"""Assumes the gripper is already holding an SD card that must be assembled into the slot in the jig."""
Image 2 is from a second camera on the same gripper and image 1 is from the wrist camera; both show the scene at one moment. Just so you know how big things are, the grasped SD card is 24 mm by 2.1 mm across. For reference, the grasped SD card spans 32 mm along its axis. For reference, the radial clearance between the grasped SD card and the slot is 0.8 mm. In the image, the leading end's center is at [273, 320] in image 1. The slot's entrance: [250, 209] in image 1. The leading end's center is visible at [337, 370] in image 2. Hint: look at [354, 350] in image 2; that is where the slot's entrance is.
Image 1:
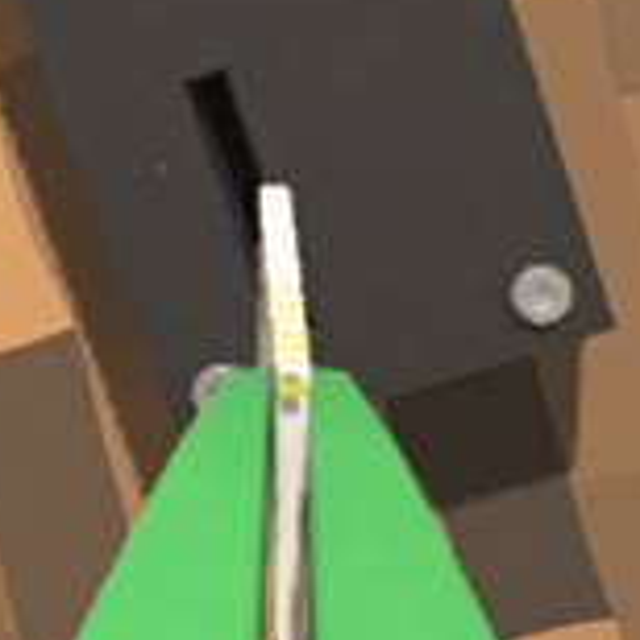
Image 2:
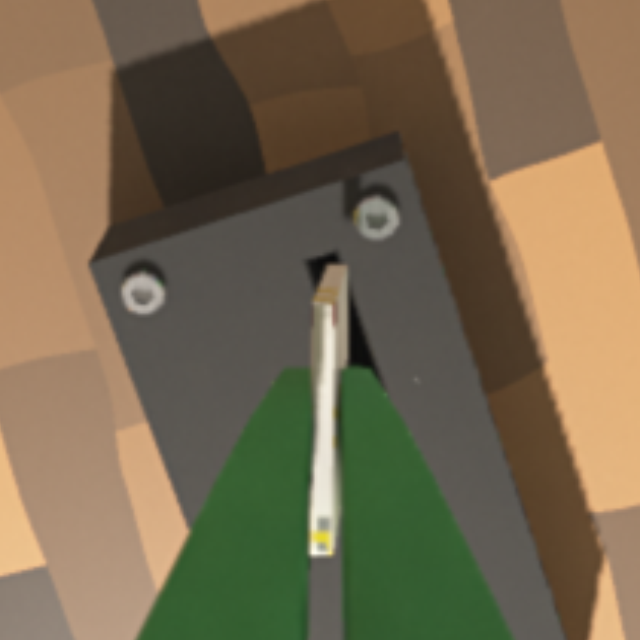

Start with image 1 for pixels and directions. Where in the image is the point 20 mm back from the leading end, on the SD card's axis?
[284, 437]

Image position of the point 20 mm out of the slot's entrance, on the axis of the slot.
[246, 269]

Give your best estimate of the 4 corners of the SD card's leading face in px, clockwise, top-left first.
[260, 186], [287, 186], [284, 448], [259, 448]

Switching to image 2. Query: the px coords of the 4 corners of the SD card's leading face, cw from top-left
[328, 264], [347, 265], [345, 476], [327, 475]

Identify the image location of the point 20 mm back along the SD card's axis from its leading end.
[328, 405]

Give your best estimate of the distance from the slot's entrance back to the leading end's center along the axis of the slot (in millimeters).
21 mm

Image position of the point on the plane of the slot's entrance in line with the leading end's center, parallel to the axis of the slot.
[336, 318]

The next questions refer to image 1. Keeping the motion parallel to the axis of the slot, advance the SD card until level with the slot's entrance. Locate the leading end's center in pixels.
[274, 254]

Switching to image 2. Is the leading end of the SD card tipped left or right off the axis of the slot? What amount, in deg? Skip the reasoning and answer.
right, 2 degrees

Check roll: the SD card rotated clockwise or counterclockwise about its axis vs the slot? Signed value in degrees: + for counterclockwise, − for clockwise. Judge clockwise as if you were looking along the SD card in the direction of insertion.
-19

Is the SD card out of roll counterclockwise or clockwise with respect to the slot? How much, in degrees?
clockwise, 19 degrees

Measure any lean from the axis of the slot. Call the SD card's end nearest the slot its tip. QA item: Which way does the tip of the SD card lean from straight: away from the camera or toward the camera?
The tip leans 9° away from the camera.

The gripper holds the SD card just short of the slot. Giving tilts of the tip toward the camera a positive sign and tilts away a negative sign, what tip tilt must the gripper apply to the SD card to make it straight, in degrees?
+9°

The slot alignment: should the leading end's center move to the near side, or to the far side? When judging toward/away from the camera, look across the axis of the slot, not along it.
far side

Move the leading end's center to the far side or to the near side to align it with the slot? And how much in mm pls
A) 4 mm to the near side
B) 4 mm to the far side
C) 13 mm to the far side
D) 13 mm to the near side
B

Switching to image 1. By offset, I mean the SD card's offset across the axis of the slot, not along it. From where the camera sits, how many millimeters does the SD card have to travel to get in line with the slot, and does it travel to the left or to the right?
2 mm, to the left

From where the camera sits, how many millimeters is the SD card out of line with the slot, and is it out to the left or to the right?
2 mm, to the right
